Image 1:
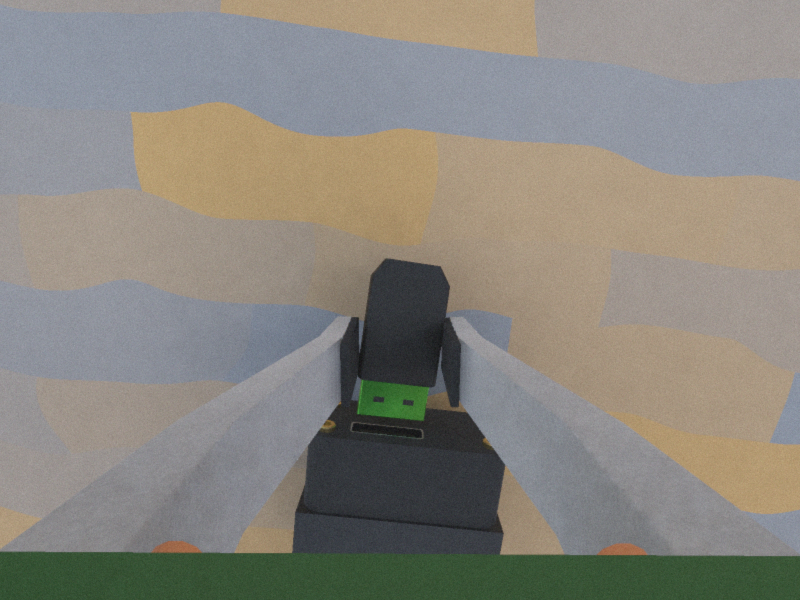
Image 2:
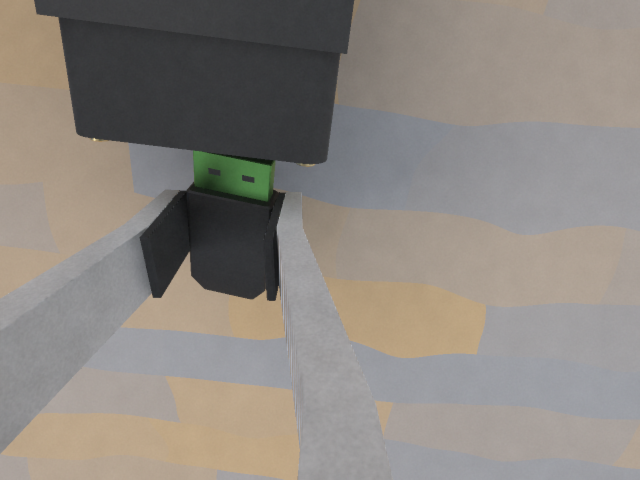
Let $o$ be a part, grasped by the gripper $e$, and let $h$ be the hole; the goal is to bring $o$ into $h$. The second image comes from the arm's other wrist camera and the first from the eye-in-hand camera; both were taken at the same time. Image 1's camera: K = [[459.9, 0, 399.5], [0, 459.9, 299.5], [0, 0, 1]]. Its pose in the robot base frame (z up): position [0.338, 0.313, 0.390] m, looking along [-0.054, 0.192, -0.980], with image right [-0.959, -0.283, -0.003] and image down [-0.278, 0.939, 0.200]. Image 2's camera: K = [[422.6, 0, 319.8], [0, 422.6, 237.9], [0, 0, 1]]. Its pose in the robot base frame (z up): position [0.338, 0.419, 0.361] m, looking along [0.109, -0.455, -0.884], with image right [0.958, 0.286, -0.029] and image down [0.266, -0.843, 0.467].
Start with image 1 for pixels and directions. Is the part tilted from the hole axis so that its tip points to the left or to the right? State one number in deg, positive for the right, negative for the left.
-1.6
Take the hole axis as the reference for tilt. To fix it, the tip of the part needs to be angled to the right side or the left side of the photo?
It needs to be angled to the right side.
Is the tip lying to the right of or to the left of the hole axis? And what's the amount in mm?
0 mm
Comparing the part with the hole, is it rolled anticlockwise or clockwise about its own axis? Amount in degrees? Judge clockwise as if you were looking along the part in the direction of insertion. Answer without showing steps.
anticlockwise, 6.6 degrees
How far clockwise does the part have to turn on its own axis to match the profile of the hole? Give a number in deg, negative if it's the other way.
6.6
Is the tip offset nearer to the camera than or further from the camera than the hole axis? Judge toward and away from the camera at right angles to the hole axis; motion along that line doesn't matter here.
further
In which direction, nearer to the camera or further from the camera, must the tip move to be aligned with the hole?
nearer
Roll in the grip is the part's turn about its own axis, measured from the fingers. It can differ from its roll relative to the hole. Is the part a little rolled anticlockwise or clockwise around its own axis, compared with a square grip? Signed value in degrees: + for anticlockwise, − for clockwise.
7.6
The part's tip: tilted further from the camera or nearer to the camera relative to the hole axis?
nearer
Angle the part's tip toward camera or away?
away
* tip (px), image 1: [390, 415]
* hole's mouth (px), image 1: [387, 430]
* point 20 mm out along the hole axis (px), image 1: [393, 372]
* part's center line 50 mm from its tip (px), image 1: [412, 265]
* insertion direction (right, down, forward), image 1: [-0.11, 0.97, 0.20]
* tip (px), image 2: [234, 153]
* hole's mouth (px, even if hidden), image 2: [233, 145]
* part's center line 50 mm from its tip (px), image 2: [231, 285]
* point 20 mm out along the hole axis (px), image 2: [232, 214]
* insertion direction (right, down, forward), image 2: [0.11, -0.88, -0.47]
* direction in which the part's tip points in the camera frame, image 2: [0.14, -0.79, -0.60]
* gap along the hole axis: 3 mm
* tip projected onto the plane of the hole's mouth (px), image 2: [235, 141]
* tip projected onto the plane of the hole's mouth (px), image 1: [389, 424]
